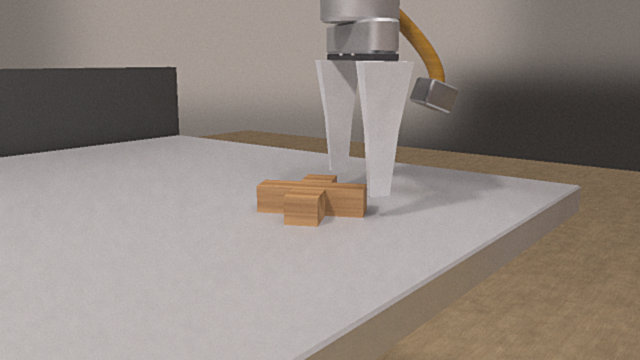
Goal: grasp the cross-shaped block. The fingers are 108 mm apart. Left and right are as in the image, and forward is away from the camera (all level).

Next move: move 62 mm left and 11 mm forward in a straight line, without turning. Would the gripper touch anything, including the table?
Yes
